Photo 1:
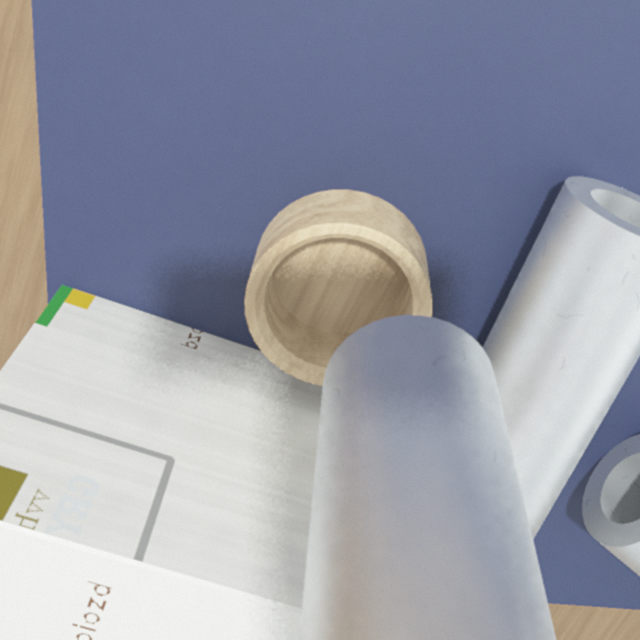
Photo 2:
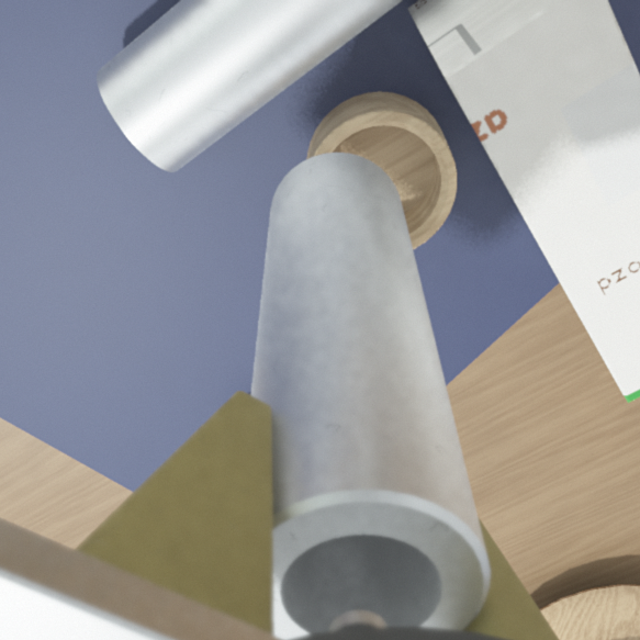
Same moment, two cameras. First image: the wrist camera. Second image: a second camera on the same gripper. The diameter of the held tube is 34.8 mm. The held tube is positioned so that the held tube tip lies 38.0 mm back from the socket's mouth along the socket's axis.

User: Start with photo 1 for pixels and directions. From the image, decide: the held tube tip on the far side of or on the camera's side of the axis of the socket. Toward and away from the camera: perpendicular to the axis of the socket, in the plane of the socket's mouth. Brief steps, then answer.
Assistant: Photo 1: leading end at (409, 390), socket at (338, 309)
Photo 2: leading end at (336, 218), socket at (381, 188)
Let g be the gap along the axis, d the offset away from photo 1's camera, and s the offset to the right in photo 1
s ≈ 15.7 mm
In photo 1 it looks 15.1 mm out along the axis: 0.5 g + 0.86 d - 0.07 s = 15.1
In photo 2 it looks 4.7 mm out along the axis: 0.35 g - 0.63 d - 0.69 s = 4.7
Solving: g = 38.3 mm, d = -3.4 mm
Final answer: camera's side
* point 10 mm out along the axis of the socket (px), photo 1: (336, 331)
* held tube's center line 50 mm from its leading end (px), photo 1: (422, 591)
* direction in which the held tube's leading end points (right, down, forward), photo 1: [0.00, -0.37, 0.93]
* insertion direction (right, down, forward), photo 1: [0.00, -0.37, 0.93]
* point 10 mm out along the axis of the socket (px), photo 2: (383, 201)
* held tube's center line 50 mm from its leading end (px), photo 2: (342, 309)
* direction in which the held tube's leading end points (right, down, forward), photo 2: [0.00, -0.58, 0.81]
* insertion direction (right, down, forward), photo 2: [0.00, -0.58, 0.81]
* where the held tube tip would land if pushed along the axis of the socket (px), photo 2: (333, 169)
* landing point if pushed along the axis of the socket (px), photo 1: (402, 297)
